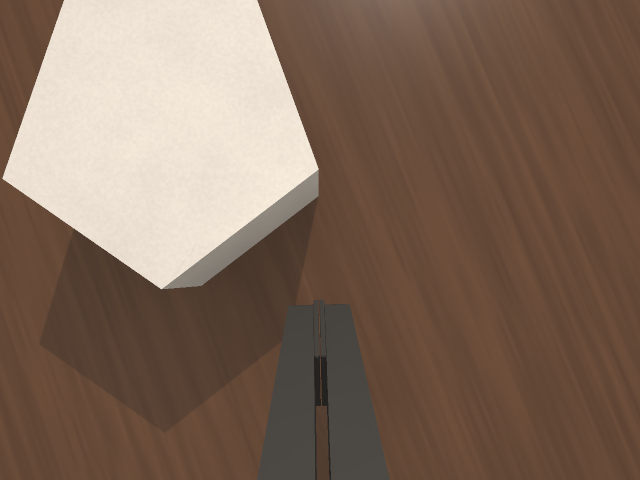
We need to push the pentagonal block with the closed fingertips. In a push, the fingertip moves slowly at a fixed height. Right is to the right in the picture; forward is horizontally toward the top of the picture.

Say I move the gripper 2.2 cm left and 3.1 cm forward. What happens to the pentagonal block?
It slides along with almost no turn.

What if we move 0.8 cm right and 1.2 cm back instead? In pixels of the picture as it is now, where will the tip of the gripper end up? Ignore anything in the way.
[357, 382]
